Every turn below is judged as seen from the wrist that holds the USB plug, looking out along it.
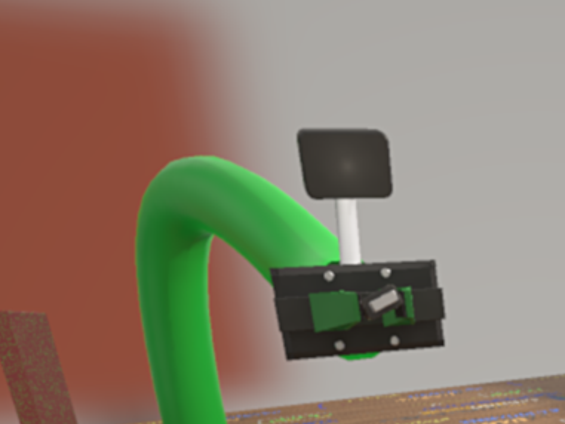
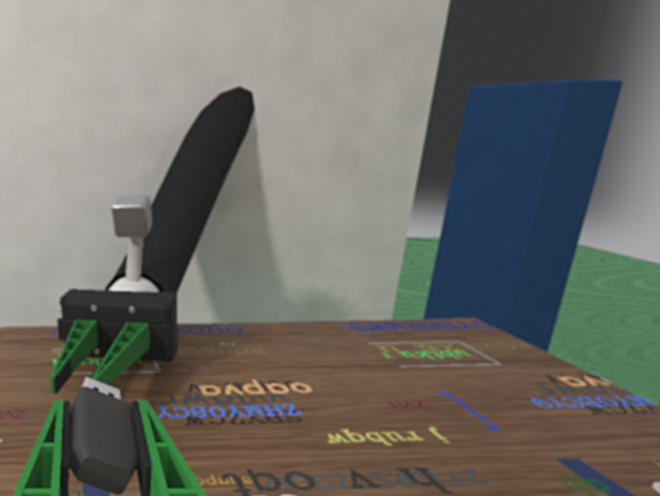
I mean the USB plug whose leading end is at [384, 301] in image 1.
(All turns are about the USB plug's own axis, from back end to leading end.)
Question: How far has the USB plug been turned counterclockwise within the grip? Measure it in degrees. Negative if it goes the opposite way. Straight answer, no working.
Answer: -22
